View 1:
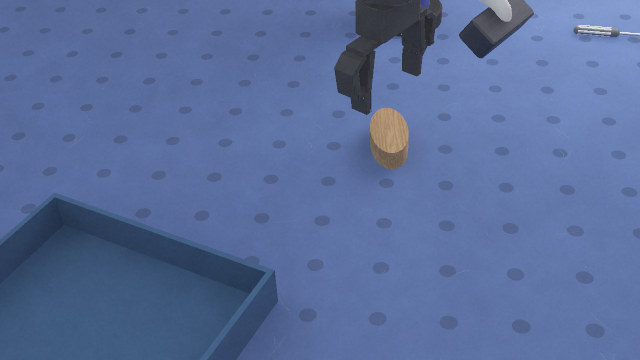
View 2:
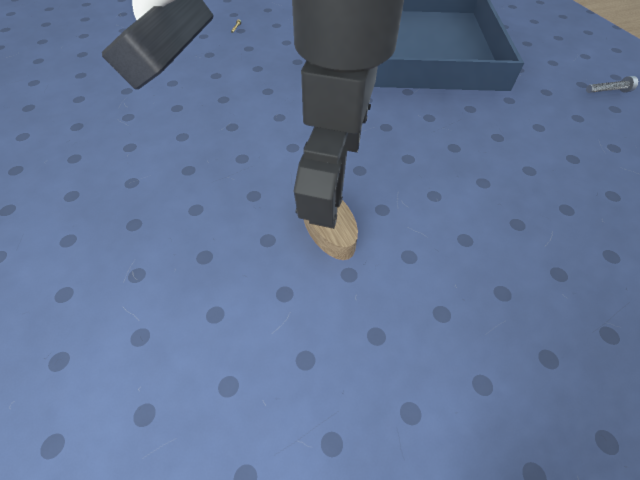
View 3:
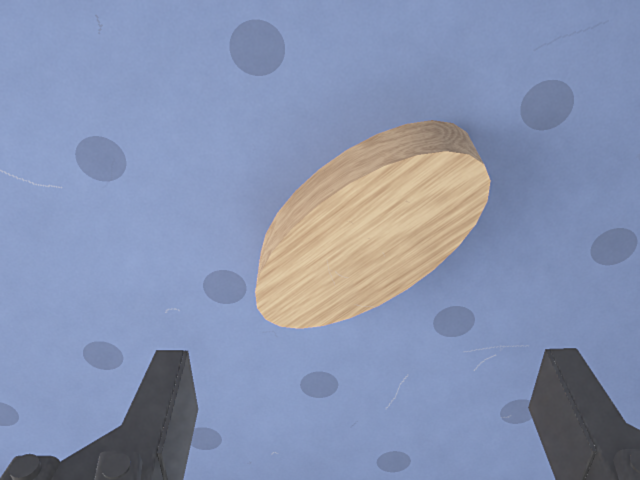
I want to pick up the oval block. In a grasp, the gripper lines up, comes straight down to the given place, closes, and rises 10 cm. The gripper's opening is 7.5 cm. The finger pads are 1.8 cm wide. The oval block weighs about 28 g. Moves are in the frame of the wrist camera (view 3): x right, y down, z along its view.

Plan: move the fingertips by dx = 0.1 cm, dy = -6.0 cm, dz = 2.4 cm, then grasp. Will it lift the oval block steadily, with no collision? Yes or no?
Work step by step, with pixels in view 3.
Open fingertips: (219, 126) and (507, 125)
Their height above the table: 1.0 cm
Way in: clear.
The fingers overlap it by 1.0 cm from their tips.
They meet a corner or a slope.
That's too steep for friction to hold.
Answer: No
